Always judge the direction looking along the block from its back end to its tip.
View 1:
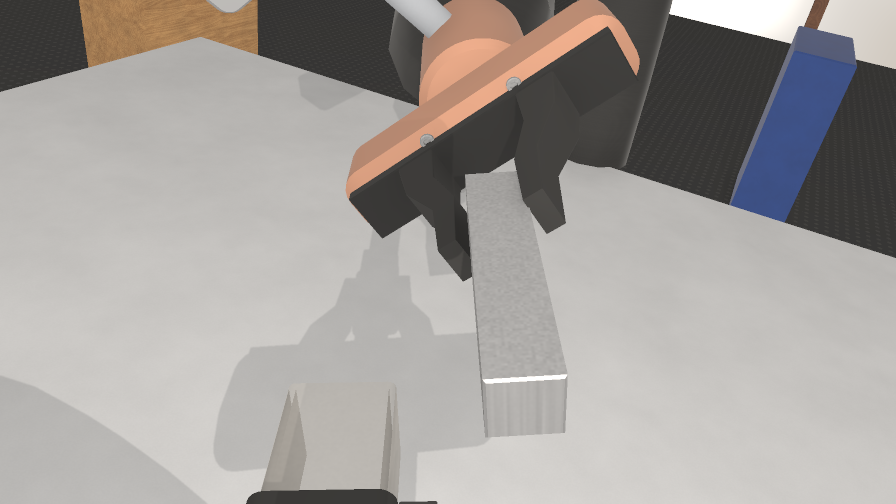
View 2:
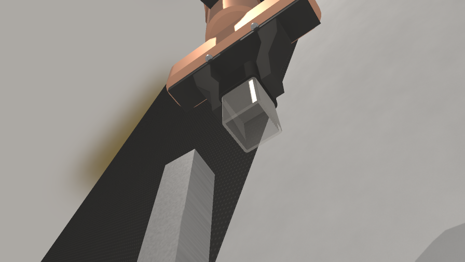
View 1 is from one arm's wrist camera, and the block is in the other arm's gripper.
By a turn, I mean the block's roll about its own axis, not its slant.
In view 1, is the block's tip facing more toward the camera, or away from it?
Toward
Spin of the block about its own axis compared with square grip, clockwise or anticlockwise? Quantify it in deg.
Anticlockwise, 31°
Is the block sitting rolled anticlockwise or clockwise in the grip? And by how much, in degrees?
Anticlockwise, 31°
